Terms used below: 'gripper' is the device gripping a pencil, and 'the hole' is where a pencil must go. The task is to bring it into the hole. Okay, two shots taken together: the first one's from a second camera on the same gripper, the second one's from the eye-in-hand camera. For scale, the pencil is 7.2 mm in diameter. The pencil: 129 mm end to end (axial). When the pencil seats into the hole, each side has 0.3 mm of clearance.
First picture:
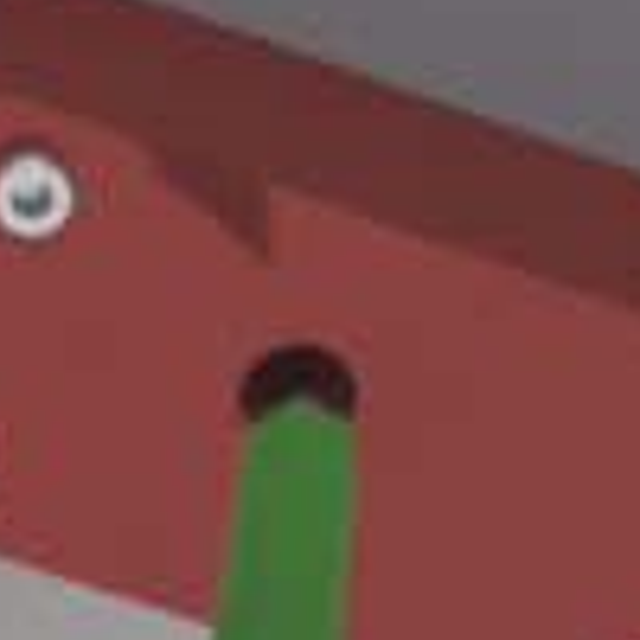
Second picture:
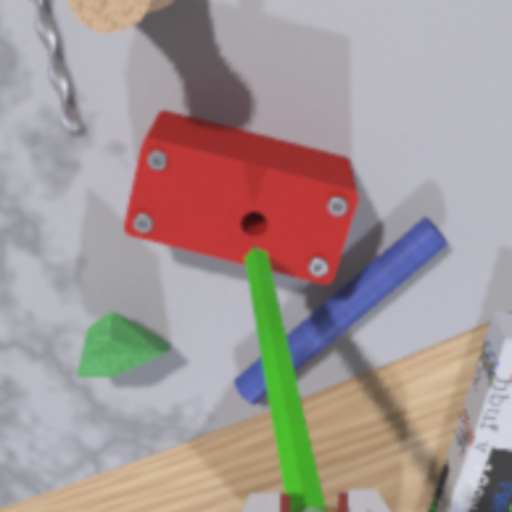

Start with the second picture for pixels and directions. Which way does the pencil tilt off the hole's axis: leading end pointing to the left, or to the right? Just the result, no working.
left
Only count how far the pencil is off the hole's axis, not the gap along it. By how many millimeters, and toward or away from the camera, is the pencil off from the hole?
4 mm away from the camera.
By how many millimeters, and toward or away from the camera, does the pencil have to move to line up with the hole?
4 mm toward the camera.
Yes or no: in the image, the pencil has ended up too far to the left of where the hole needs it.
No
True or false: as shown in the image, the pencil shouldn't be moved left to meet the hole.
False
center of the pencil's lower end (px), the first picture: (307, 396)
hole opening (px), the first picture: (298, 399)
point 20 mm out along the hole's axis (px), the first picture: (319, 530)
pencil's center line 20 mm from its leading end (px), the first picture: (290, 527)
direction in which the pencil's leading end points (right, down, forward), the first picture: [0.11, -0.36, 0.92]
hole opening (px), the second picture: (254, 224)
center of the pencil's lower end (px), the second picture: (254, 246)
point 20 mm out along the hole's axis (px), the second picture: (251, 252)
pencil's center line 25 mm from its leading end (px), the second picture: (262, 285)
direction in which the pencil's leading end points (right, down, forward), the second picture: [-0.12, -0.38, 0.92]
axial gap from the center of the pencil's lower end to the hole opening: 8 mm
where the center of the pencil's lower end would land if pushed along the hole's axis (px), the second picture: (255, 235)
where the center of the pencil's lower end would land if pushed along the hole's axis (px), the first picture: (299, 347)
